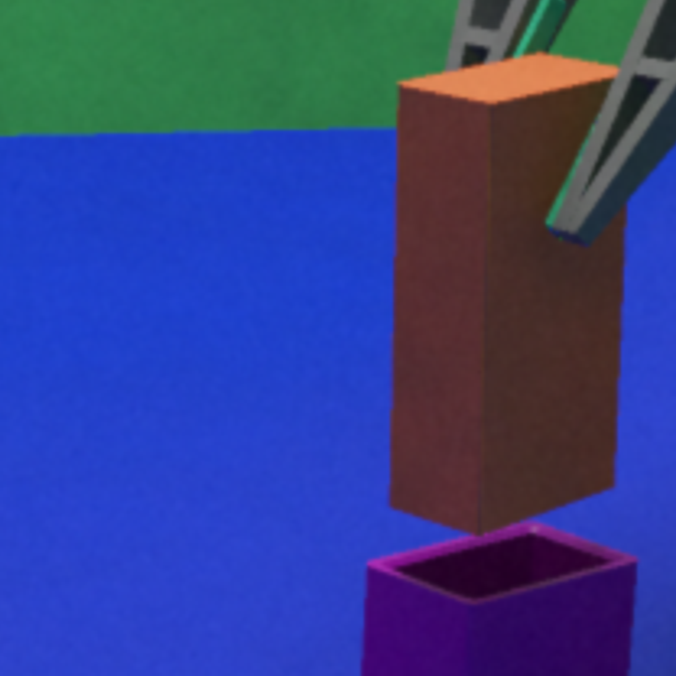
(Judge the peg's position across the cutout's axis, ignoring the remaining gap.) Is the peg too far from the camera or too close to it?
Too close to the camera, by 6.3 mm.
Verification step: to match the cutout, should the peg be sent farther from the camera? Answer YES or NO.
YES
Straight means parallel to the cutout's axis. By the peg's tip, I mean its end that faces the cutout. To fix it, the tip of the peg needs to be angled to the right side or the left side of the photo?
It needs to be angled to the left side.
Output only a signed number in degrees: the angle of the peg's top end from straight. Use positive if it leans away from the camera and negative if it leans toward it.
-2.2
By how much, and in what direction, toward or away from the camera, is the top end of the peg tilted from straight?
2.2° toward the camera
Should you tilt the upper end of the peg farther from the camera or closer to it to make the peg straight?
farther
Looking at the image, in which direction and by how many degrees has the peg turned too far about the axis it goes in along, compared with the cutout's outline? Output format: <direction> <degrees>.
counterclockwise 3.6
